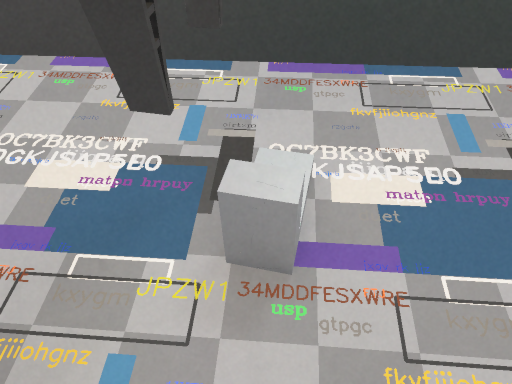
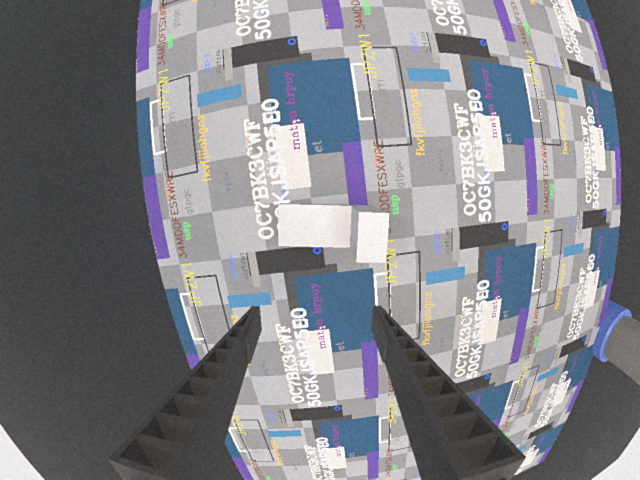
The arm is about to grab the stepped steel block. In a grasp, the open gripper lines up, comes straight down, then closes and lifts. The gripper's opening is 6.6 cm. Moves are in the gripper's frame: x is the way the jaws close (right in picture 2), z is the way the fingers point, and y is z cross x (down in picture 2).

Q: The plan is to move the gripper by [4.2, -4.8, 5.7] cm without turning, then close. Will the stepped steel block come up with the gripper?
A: Yes

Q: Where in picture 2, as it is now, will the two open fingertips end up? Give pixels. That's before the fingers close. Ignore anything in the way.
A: [329, 223] and [415, 223]

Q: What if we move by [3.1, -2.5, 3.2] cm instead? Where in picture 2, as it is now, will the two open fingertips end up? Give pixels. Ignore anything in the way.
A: [313, 262] and [409, 261]

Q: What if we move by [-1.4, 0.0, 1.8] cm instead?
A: [244, 304] and [345, 305]
